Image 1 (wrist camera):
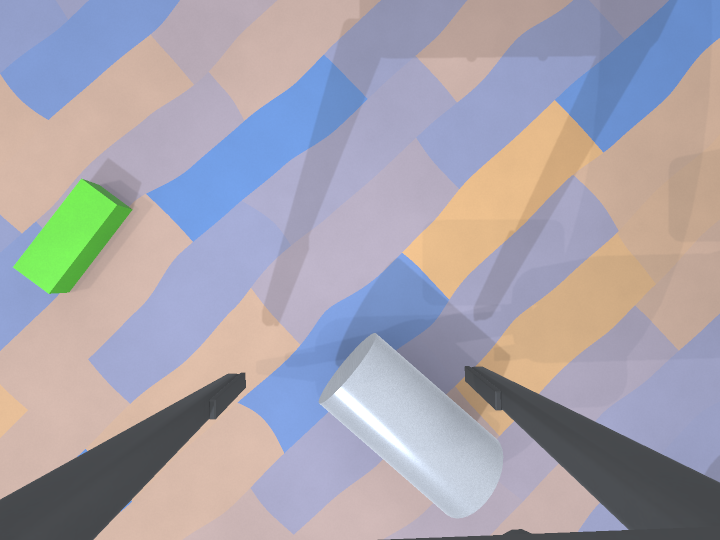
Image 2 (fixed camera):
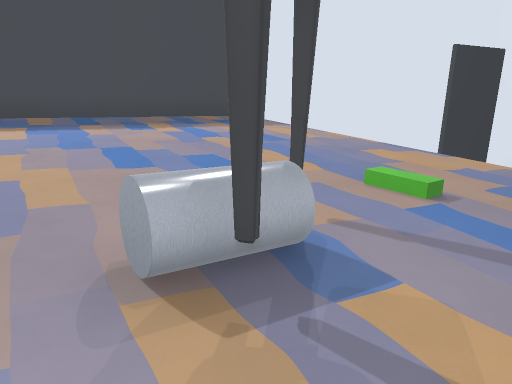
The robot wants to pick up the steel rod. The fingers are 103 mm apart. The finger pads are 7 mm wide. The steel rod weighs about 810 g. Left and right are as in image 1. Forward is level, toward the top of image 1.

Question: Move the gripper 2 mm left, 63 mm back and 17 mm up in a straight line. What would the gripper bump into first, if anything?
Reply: The steel rod
